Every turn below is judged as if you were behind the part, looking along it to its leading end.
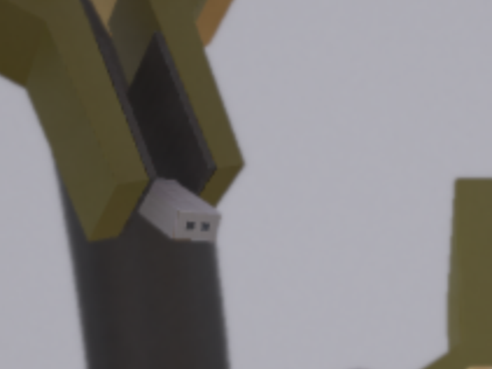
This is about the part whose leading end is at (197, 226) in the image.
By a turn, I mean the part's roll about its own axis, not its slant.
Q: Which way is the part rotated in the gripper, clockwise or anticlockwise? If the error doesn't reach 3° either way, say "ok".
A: anticlockwise
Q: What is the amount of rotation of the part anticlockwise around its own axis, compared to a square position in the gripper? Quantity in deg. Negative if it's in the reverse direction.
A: +13.5
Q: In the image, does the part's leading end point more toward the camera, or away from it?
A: toward
